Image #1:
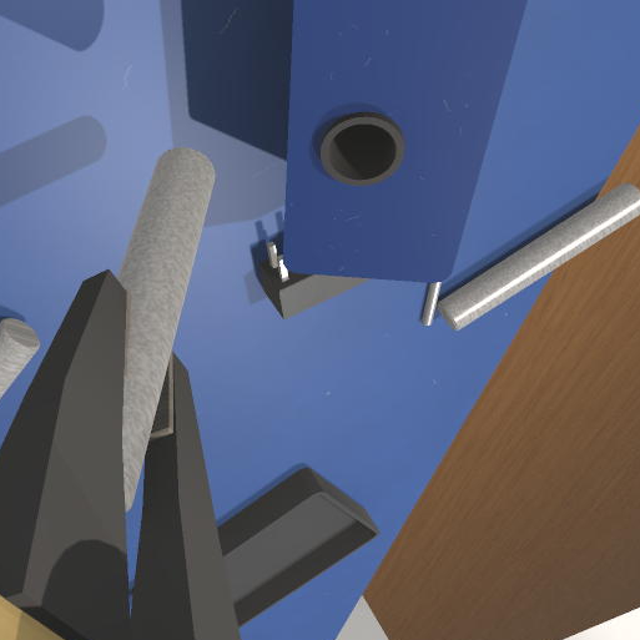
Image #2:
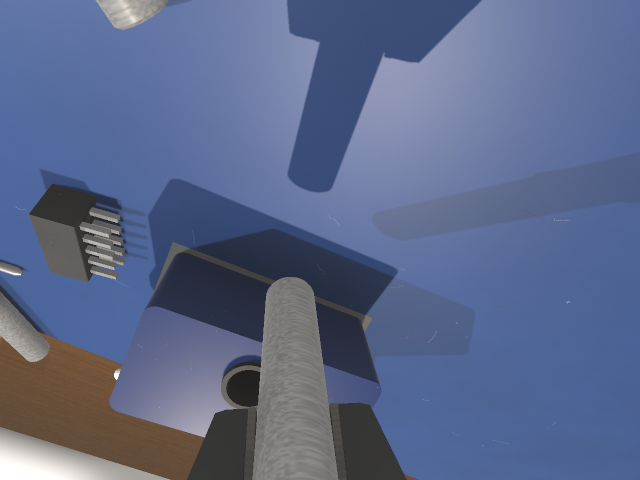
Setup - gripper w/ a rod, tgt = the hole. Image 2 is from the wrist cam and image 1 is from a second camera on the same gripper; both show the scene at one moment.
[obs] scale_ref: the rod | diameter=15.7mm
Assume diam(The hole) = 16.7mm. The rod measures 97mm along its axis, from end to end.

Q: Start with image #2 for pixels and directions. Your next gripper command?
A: Shift the rod 13 mm left and 42 mm farther from the camera. Then push it straight in.
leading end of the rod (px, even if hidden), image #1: (185, 170)
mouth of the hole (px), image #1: (361, 152)
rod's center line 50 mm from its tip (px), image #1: (144, 308)
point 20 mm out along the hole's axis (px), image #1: (359, 202)
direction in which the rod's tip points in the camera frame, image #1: [0.20, -0.75, 0.64]
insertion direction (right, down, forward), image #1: [0.20, -0.75, 0.64]
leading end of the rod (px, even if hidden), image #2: (290, 297)
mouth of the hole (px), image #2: (248, 388)
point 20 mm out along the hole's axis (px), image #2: (244, 428)
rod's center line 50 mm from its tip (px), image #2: (293, 400)
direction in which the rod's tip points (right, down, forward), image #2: [-0.07, -0.36, 0.93]
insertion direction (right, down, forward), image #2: [-0.07, -0.36, 0.93]
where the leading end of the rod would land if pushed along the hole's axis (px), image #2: (289, 287)
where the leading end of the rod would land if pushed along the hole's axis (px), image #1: (190, 154)
